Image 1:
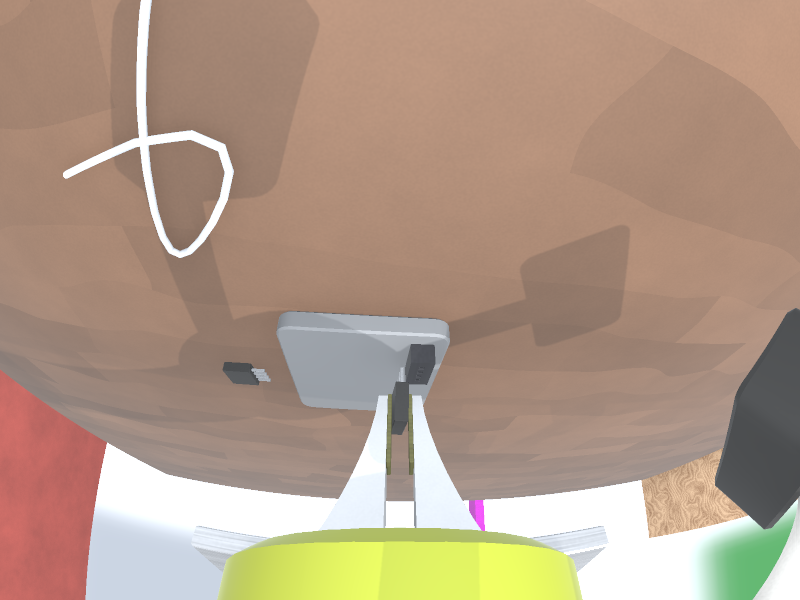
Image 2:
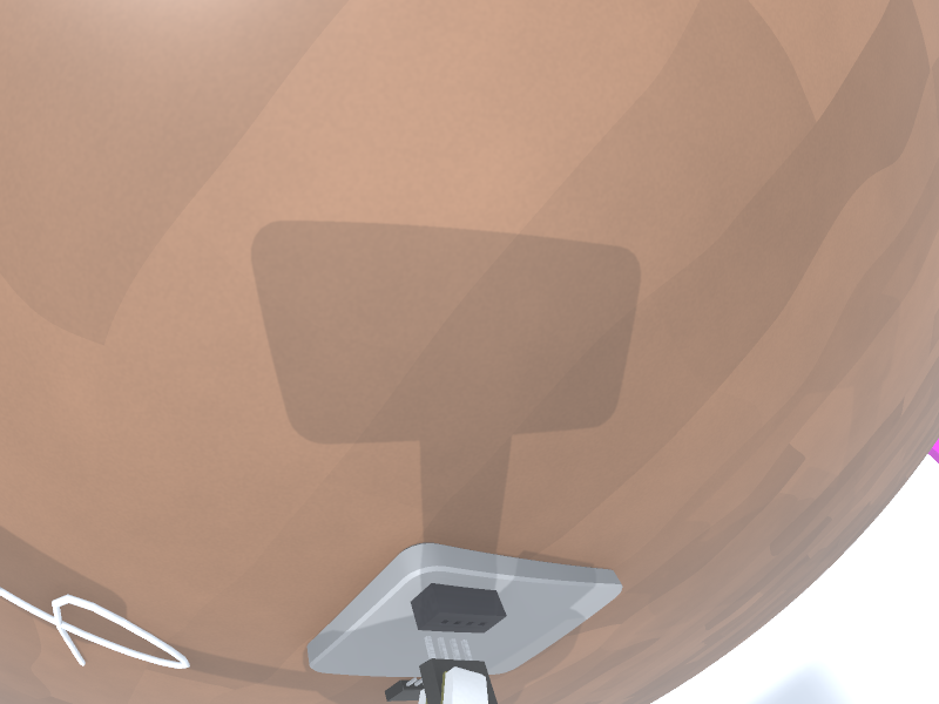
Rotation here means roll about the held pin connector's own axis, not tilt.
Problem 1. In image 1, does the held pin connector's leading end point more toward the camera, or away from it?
away
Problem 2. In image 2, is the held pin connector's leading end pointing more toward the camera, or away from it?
away
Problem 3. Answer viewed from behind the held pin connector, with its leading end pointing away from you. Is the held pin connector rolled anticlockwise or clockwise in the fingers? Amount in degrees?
clockwise, 7°
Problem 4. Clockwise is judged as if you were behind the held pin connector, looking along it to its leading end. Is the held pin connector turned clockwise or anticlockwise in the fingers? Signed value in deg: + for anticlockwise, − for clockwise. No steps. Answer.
-7
